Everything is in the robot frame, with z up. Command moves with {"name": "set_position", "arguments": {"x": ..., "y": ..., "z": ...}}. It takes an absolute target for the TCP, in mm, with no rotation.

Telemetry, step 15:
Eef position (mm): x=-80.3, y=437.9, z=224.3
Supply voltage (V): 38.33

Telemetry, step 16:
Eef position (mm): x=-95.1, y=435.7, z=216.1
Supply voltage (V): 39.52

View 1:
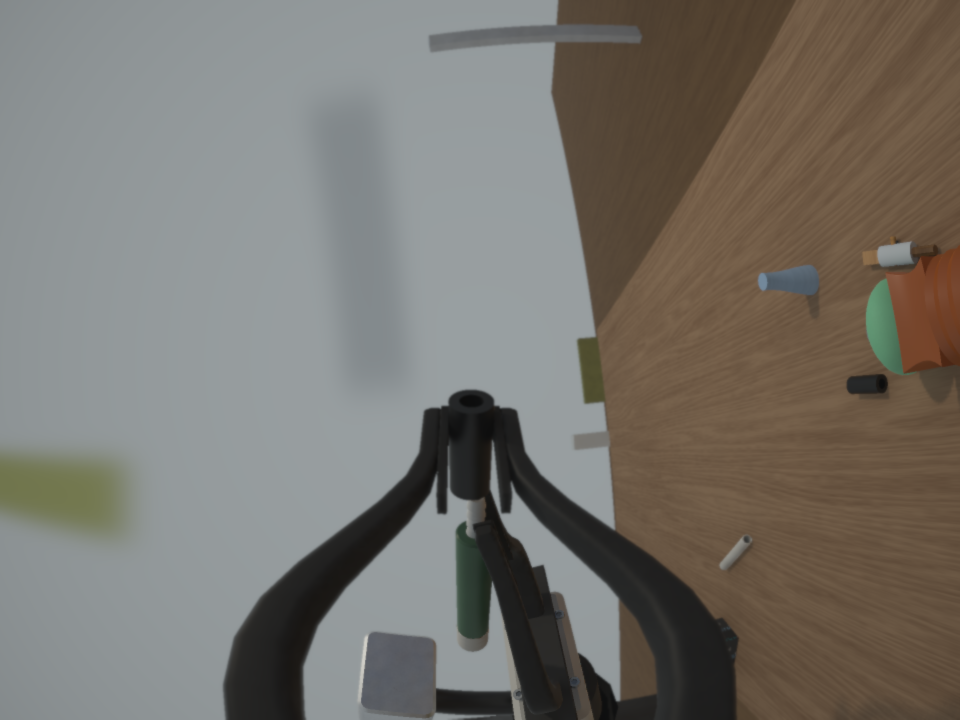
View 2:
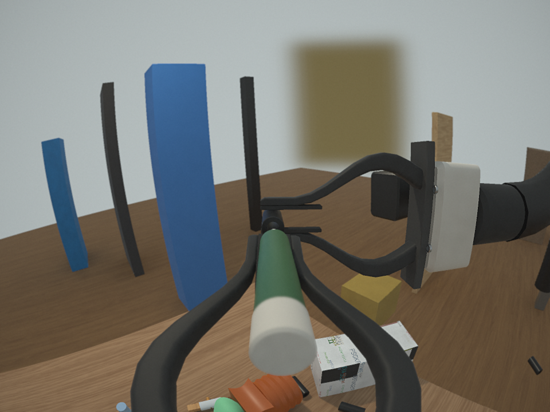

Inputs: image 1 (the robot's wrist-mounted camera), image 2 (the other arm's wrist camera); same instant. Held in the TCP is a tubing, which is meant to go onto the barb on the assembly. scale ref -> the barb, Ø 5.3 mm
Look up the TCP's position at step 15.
x=-80.3, y=437.9, z=224.3
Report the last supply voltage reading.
39.52 V
